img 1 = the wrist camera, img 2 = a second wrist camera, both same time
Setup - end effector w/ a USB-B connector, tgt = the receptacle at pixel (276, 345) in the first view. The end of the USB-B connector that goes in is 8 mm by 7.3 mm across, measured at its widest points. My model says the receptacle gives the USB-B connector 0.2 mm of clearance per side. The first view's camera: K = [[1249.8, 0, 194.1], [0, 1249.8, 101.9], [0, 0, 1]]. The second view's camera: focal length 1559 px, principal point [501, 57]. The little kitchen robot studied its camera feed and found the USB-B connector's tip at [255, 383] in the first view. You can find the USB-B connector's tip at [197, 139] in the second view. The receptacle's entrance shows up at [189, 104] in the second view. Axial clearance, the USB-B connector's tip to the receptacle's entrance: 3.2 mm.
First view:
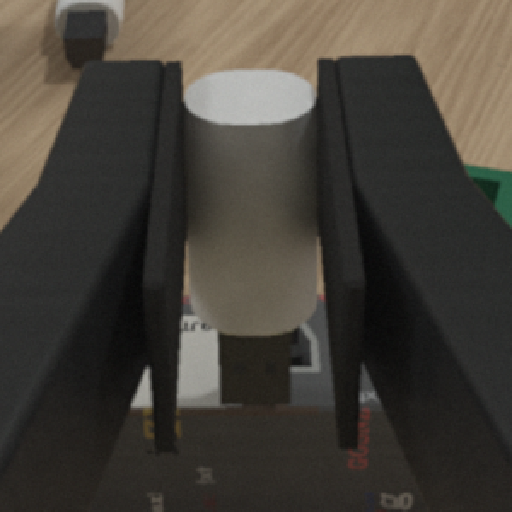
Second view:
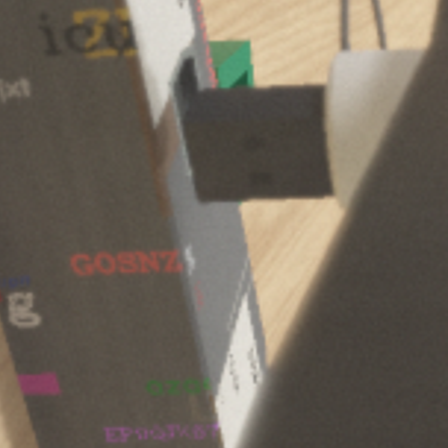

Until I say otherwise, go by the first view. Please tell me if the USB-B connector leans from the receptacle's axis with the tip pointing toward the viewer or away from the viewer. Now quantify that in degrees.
0°
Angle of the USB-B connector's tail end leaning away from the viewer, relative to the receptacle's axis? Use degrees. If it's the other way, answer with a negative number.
0
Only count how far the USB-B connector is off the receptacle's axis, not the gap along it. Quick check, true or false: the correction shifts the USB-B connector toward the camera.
False
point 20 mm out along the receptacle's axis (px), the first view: [275, 214]
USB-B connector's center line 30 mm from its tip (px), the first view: [251, 168]
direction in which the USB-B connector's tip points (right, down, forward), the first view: [0.04, 0.86, 0.51]
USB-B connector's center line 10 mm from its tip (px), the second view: [315, 134]
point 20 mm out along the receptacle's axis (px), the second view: [408, 94]
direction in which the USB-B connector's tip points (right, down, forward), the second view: [-1.00, 0.04, 0.06]
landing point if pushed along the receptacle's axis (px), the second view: [159, 141]
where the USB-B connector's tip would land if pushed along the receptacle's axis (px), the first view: [255, 404]
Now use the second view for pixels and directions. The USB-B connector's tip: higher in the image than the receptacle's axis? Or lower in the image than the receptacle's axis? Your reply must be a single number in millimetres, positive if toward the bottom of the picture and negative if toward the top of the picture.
3.1
